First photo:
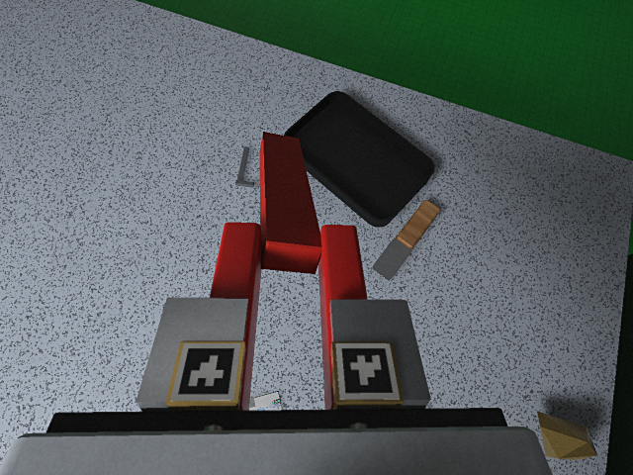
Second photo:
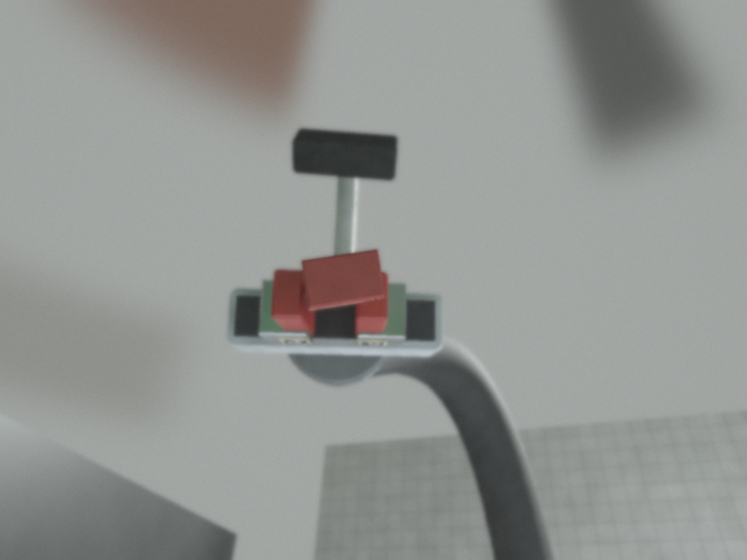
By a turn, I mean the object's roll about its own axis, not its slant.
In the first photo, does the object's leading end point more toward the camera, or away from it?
away

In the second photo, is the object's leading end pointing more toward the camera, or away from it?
toward

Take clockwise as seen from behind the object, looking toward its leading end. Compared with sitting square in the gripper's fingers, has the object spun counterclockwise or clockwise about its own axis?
clockwise
